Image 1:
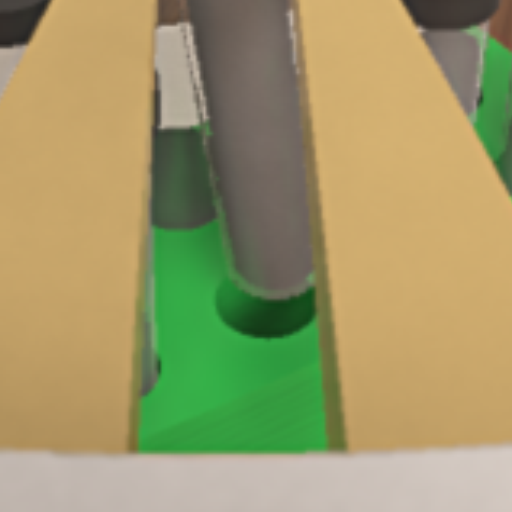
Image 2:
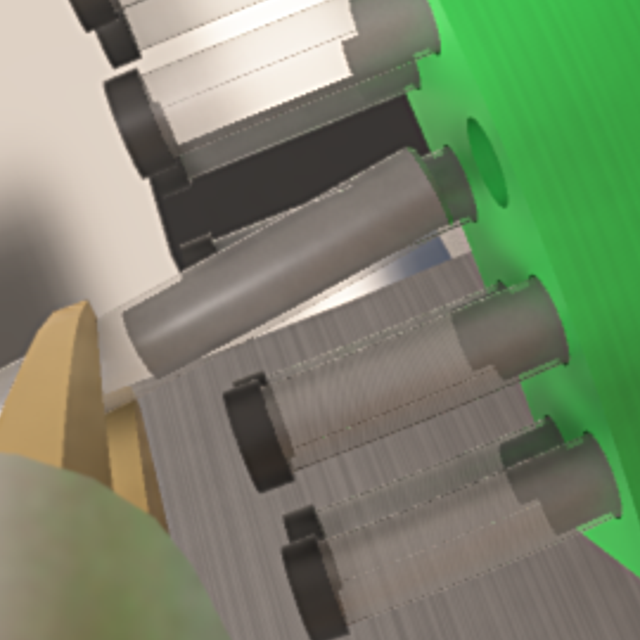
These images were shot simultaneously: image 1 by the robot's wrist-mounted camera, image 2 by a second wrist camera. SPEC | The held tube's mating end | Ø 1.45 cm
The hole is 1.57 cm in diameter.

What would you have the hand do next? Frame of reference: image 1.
Tilt the held tube's back end 8° to the right, pivoting on its tip. Move the held tube 1.4 mm to the left and 2.6 mm away from the viewer. Then push it straight in.
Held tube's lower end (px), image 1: [278, 266]
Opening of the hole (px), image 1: [266, 300]
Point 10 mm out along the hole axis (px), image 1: [268, 254]
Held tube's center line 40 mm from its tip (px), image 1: [244, 50]
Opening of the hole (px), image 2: [487, 162]
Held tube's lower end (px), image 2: [432, 185]
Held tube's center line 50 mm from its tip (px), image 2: [155, 337]
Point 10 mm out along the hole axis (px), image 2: [431, 185]
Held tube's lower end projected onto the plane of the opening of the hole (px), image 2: [491, 161]
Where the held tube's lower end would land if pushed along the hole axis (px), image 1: [275, 313]
